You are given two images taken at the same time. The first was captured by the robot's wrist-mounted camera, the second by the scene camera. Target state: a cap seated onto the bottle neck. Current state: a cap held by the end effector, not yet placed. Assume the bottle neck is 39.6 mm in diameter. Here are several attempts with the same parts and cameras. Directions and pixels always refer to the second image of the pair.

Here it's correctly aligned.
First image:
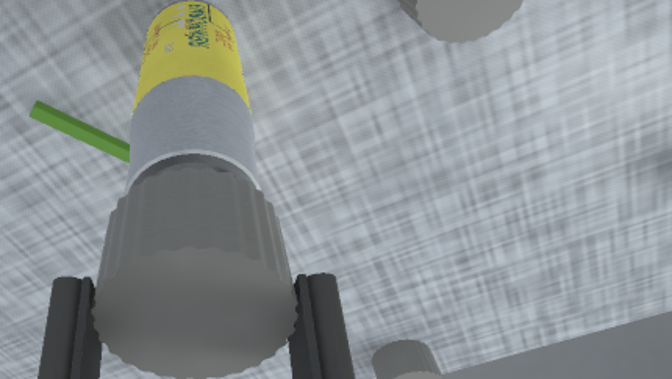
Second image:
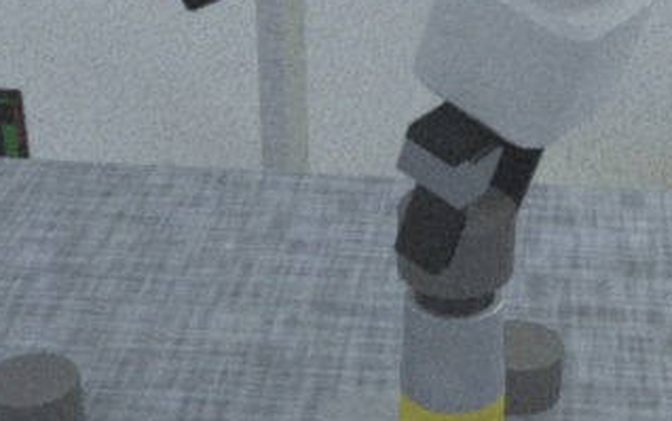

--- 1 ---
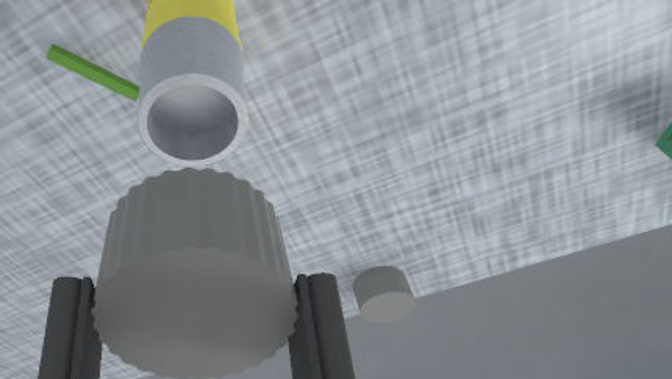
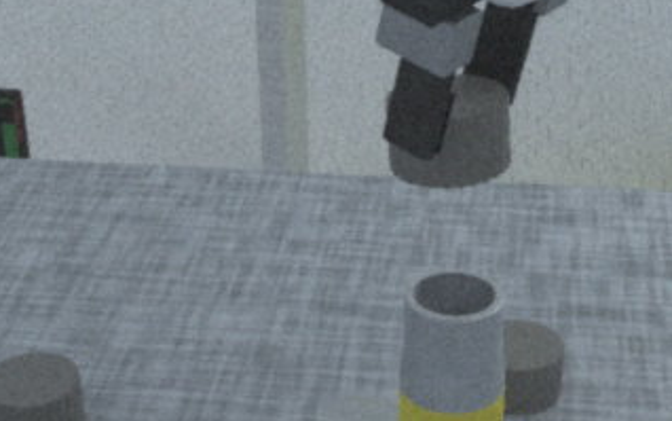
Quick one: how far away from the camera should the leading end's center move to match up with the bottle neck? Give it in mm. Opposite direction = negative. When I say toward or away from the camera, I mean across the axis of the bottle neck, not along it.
-1

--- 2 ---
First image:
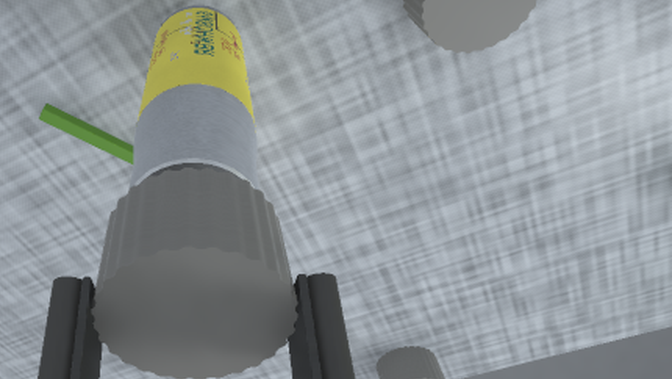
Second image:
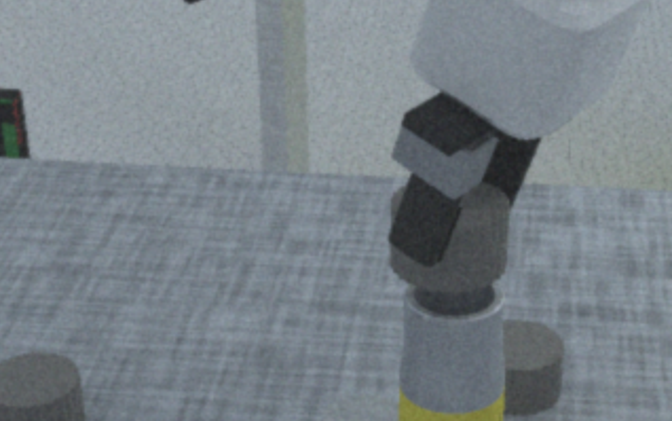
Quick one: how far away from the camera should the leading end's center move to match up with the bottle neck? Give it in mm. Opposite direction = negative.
-2

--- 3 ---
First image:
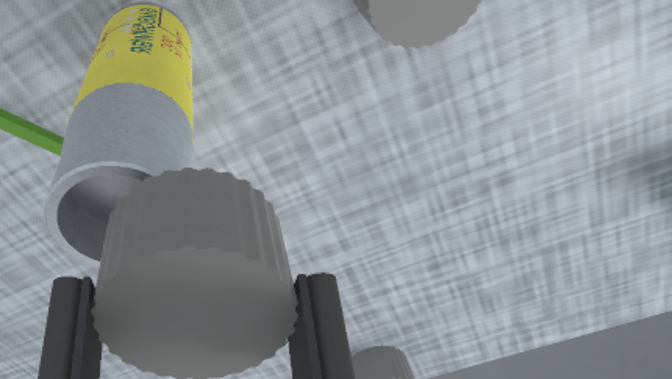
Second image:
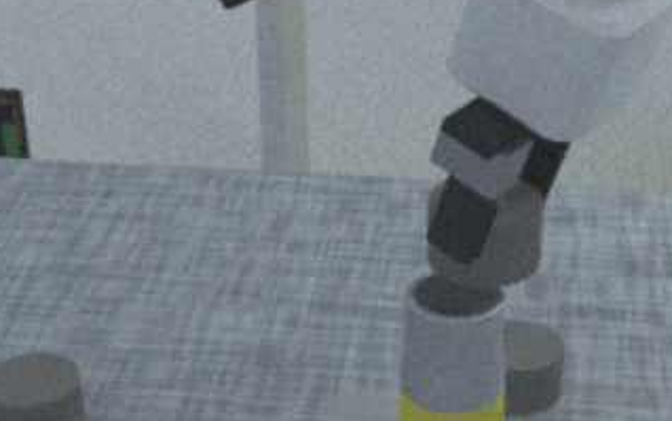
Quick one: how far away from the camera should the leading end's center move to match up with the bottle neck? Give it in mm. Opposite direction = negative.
-18
